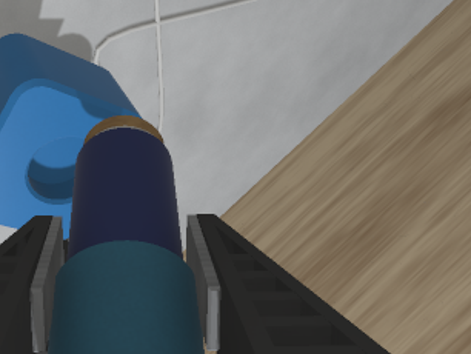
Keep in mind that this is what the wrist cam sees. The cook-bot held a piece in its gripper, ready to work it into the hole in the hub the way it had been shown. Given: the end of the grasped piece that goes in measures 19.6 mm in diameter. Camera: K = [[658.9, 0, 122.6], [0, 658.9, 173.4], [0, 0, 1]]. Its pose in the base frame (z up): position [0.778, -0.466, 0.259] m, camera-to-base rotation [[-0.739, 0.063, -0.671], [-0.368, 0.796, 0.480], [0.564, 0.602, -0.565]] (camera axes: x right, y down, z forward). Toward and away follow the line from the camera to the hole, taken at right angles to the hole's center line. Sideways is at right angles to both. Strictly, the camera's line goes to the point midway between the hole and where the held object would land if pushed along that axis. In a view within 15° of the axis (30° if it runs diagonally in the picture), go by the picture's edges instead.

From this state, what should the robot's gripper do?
Tilt the piece's back end 17.5° right and 7.7° to the far side, pivoting on its tip. Move the piece 15.6 mm left and 8.5 mm to the far side. Then slide it straight in.
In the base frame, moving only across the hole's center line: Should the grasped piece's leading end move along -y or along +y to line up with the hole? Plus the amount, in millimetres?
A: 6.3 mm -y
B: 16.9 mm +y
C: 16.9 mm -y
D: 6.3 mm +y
B
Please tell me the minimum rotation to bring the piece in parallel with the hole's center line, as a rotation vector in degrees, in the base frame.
[6, -18, -3]
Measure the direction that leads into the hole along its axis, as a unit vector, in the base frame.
[-0.30, 0.04, -0.95]
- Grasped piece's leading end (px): [123, 148]
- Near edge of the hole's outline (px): [50, 144]
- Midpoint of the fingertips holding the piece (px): [124, 239]
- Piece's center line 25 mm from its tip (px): [124, 214]
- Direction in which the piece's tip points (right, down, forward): [0.00, -0.59, 0.81]
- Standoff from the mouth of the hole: 13.6 mm
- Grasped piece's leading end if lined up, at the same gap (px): [80, 202]
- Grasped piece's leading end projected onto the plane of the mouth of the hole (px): [106, 120]
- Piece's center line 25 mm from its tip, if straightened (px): [162, 211]
